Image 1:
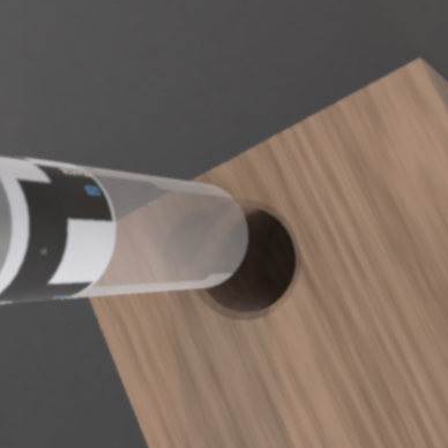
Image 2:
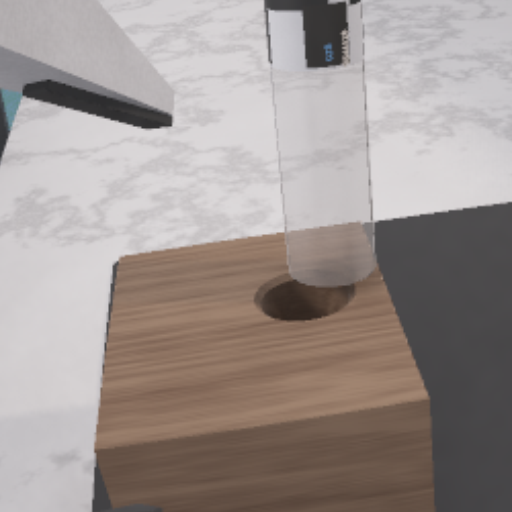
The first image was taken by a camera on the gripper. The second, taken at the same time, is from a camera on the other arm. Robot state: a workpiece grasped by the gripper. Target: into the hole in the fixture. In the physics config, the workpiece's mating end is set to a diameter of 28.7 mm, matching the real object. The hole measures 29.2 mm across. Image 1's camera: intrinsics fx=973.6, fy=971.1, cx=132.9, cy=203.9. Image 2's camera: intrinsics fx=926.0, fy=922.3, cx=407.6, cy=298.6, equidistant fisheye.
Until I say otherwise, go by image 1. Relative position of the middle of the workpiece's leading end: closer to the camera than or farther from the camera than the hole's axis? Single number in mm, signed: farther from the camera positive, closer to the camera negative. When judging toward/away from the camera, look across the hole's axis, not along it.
+10.6
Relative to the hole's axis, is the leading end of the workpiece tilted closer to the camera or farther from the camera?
closer
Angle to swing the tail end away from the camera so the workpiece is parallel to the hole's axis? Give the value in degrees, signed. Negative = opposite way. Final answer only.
-2
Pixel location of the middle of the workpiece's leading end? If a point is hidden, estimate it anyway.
[200, 235]
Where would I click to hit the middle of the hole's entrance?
[242, 259]
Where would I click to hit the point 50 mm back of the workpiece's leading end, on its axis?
[107, 232]
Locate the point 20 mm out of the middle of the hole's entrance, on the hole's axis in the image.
[214, 260]
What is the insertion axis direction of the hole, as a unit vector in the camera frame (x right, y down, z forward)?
[0.45, 0.04, 0.89]
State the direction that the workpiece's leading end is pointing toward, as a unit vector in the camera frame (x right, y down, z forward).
[0.49, 0.04, 0.87]
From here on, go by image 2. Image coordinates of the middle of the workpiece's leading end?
[332, 269]
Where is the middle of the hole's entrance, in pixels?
[304, 294]
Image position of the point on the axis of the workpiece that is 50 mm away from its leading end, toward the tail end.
[321, 124]
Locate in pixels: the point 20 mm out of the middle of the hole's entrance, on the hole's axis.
[298, 239]
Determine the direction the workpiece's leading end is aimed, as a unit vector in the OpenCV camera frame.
[0.04, 0.88, 0.48]
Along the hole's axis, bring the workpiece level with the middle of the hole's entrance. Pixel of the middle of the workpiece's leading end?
[333, 279]
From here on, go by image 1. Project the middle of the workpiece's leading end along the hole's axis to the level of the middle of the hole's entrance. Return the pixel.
[206, 235]
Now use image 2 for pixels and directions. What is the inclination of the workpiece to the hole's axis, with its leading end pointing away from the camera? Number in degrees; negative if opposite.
-2
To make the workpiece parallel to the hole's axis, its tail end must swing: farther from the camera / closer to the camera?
closer
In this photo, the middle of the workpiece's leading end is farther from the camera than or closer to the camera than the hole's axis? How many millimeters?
farther, 7.5 mm
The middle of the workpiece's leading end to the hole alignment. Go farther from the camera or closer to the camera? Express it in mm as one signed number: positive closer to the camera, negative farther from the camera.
+7.5
